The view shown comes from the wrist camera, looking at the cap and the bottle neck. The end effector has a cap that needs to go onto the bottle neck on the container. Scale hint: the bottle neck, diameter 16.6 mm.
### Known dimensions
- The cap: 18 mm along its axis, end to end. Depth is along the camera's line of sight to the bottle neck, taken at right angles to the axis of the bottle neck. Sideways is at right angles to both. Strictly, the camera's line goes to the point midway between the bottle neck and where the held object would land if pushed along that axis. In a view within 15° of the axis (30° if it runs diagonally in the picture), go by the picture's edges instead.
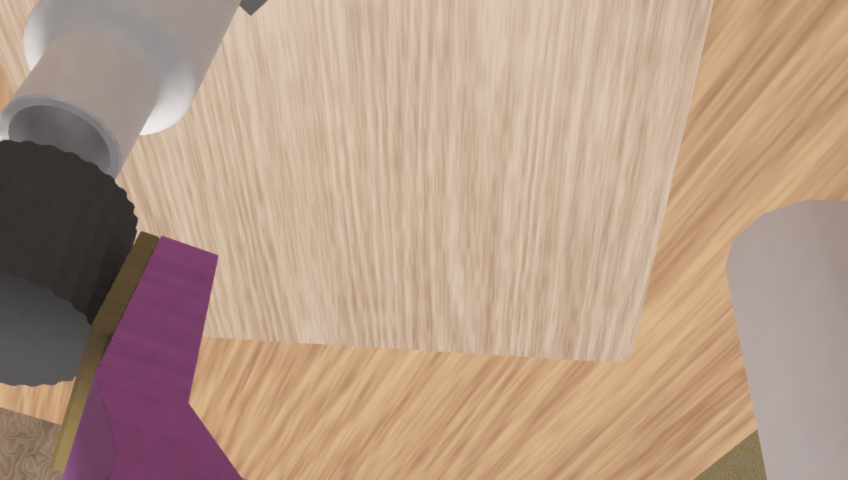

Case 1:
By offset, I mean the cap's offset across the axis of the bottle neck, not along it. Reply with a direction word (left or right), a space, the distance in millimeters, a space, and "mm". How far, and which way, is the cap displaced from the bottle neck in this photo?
right 2.1 mm
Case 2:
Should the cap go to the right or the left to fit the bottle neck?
It should go to the left.
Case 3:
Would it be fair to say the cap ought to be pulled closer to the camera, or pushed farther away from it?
pushed
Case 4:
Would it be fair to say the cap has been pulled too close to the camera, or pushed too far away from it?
pulled
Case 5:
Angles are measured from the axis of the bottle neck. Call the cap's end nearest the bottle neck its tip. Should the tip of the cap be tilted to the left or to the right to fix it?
The tip should be tilted to the right.
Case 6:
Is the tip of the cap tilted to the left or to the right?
The tip is tilted to the left.
